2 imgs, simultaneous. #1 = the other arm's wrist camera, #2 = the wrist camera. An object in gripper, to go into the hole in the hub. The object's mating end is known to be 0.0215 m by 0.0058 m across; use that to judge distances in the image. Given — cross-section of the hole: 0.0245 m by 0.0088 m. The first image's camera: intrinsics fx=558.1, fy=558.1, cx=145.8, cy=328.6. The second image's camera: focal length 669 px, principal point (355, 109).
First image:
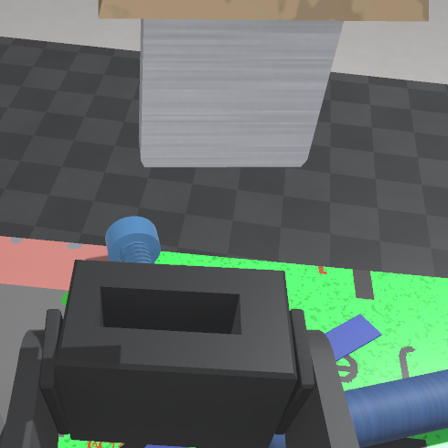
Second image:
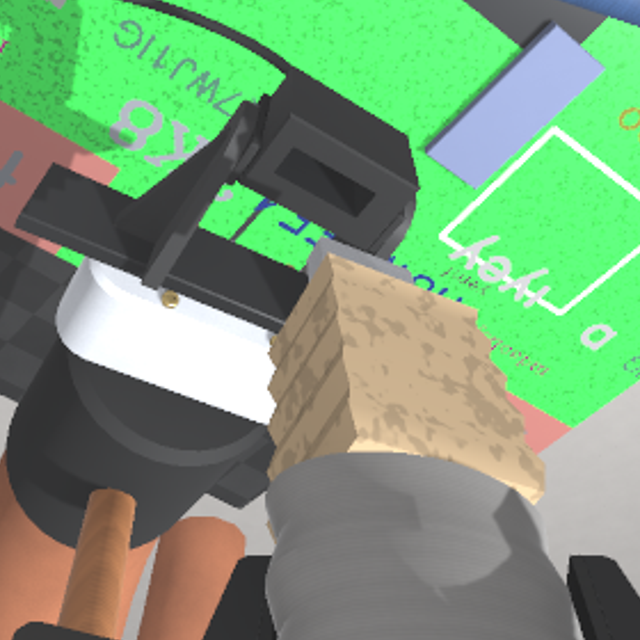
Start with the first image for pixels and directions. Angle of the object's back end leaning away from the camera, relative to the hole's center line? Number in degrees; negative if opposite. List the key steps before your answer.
If it were straight, the object would be seen about 55° from end-on
It's seen about 61° from end-on
Its back end leans 61 - 55 = 6° away from the camera, so its tip points towards the camera
=> 6
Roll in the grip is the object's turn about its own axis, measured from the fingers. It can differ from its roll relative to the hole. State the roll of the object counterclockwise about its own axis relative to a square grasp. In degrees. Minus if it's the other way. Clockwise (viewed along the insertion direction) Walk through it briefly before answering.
Across its tip, its midline runs from (143, 156) to (296, 155)
Square in the fingers, that would run from (155, 176) to (279, 137)
So it's rolled about 29° clockwise
=> -29
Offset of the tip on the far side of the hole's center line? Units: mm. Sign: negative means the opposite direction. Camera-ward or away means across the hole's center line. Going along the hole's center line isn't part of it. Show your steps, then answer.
The first image: tip at (220, 155), hole at (168, 309)
The second image: tip at (359, 262), hole at (325, 183)
Let g be the gap along the axis, d the offset away from the first image's camera, and s the offset to the right in the first image
s ≈ 5.4 mm
In the first image it looks 20.8 mm out along the axis: 0.63 g + 0.78 d - 0.03 s = 20.8
In the second image it looks 16.5 mm out along the axis: 0.56 g - 0.65 d + 0.52 s = 16.5
Solving: g = 28.7 mm, d = 3.7 mm
=> 3.7
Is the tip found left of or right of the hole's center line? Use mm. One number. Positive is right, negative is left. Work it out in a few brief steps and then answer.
Tip at (220, 155), hole at (168, 309)
Gap along the axis ≈ 28.9 mm
Pushed straight in, it lands at (201, 296)
Its miss has a component of 31.3 px right
Scale that way ≈ 5.81 px/mm
Offset = 31.3 / 5.81 = 5.4 mm
=> 5.4
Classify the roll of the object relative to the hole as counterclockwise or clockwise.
Counterclockwise
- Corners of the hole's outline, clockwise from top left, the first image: (100, 286), (239, 294), (241, 334), (94, 326)
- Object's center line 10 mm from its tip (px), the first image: (230, 80)
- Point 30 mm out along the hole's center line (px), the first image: (178, 162)
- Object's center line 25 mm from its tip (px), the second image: (377, 349)
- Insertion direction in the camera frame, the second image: [-0.05, -0.46, 0.89]
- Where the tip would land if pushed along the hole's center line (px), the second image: (352, 184)
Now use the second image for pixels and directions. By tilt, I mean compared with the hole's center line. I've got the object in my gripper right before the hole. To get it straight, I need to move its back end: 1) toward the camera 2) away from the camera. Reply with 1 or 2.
2
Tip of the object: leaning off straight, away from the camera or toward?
Away
